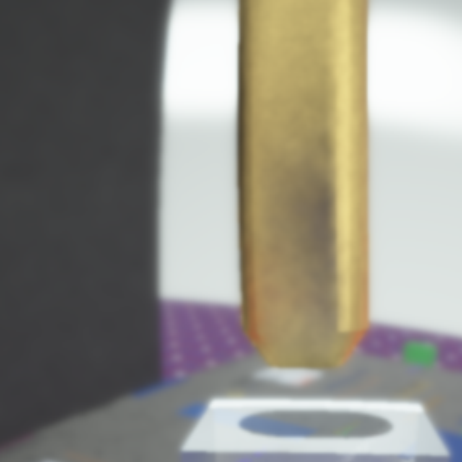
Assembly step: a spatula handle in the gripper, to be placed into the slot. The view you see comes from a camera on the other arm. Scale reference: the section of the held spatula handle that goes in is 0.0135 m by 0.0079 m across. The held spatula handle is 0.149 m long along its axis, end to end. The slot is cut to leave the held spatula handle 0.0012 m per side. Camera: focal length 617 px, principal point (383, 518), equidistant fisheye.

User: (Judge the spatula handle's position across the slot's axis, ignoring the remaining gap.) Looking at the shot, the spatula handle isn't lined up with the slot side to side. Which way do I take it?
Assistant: Right
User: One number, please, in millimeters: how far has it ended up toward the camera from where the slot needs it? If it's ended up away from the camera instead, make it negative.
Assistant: -3.6 mm
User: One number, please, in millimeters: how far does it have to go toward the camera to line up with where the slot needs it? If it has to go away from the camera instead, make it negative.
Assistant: +3.6 mm
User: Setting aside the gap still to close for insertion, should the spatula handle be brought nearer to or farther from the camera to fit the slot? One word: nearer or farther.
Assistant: nearer
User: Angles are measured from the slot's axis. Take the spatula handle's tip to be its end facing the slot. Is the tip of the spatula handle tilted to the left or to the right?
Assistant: The tip is tilted to the right.
